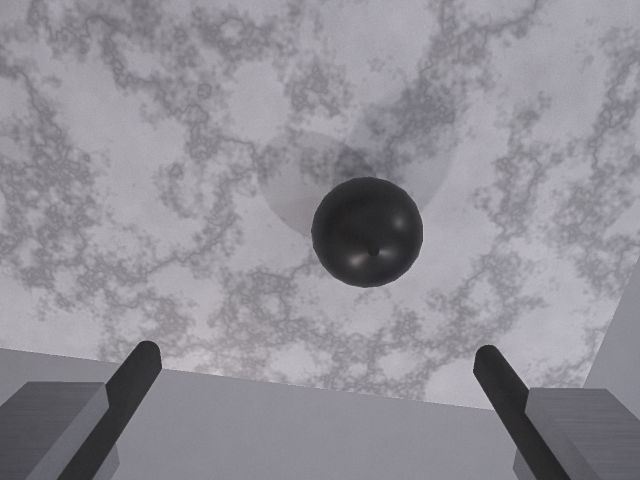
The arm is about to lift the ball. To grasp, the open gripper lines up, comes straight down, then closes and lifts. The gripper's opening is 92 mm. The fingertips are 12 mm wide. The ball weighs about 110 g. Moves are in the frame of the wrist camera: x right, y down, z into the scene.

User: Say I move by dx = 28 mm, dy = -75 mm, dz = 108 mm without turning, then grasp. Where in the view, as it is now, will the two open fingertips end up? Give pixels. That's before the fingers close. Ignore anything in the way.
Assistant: (286, 169) and (446, 171)

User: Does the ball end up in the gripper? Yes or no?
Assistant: No

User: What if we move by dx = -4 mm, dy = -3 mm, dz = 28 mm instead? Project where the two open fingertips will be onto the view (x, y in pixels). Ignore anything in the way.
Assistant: (181, 326) and (432, 329)

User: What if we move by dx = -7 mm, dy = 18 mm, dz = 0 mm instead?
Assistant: (138, 417) and (450, 421)
